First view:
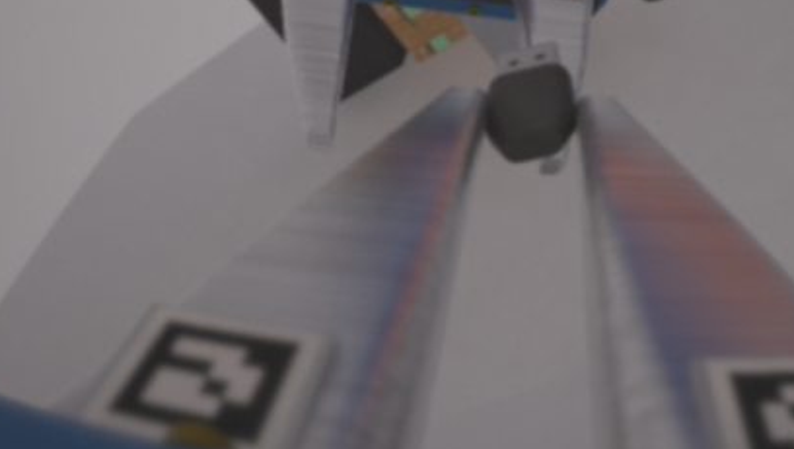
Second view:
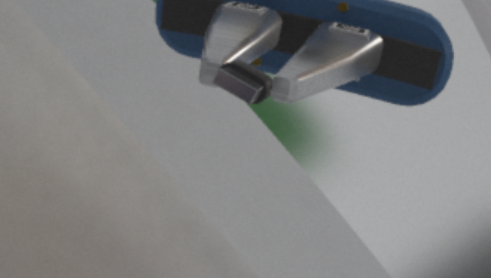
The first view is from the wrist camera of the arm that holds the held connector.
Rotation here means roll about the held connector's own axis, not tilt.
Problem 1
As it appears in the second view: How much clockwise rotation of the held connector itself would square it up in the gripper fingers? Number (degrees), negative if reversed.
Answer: -18.1
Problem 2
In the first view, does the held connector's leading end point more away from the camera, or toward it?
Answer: away
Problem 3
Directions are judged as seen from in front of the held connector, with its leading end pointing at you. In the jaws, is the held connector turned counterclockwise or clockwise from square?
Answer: clockwise
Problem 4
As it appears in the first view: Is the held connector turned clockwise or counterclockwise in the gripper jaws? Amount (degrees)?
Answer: counterclockwise, 18.1°
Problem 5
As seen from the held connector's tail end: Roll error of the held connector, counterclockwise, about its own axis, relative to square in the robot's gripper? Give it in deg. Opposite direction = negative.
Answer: +18.1
